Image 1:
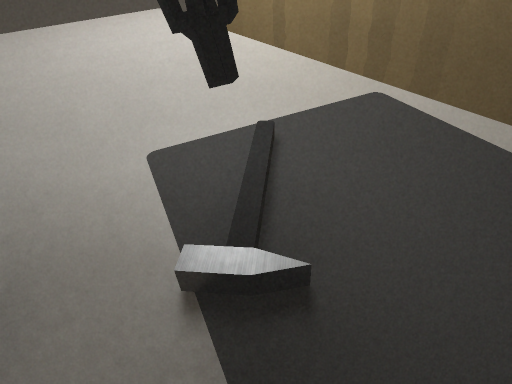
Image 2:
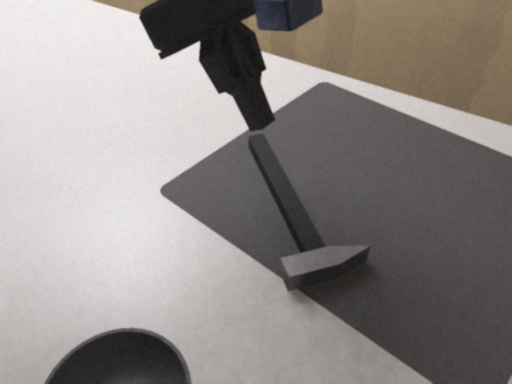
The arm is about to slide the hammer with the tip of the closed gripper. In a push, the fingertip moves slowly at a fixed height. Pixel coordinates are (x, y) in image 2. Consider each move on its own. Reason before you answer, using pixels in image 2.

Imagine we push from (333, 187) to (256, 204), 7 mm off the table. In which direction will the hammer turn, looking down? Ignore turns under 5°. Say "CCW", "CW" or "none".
Center of mass: (313, 254)
Looking along the push, its line passes 81 mm right of the center of mass.
Pushing on the right turns it counterclockwise.
Answer: CCW

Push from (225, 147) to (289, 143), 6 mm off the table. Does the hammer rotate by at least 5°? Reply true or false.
Center of mass: (313, 254)
Looking along the push, its line passes 174 mm left of the center of mass.
Pushing on the left turns it clockwise.
Answer: true

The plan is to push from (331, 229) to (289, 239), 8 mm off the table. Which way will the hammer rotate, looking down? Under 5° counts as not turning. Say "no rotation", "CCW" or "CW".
Center of mass: (313, 254)
Looking along the push, its line passes 26 mm right of the center of mass.
Pushing on the right turns it counterclockwise.
Answer: CCW

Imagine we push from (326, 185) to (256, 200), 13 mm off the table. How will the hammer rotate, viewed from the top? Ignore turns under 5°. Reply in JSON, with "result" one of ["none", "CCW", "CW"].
Center of mass: (313, 254)
Looking along the push, its line passes 81 mm right of the center of mass.
Pushing on the right turns it counterclockwise.
Answer: {"result": "CCW"}

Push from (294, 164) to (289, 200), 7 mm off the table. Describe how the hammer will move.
Center of mass: (313, 254)
Looking along the push, its line passes 29 mm right of the center of mass.
Pushing on the right turns it counterclockwise.
Answer: It slides, and turns counterclockwise by about 15° (seen from above).
